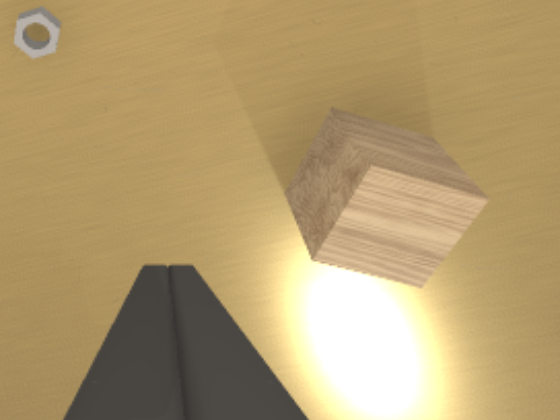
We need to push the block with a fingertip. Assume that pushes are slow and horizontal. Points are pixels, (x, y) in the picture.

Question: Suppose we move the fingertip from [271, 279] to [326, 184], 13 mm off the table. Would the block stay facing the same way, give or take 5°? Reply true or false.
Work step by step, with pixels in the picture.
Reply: In the picture, it goes mostly up.
The center of mass is at [375, 196]. Projected to the push's height, it's at [365, 180].
The push's line passes left of the center of mass.
Pushing up, left of the center of mass, turns it clockwise.
Answer: false
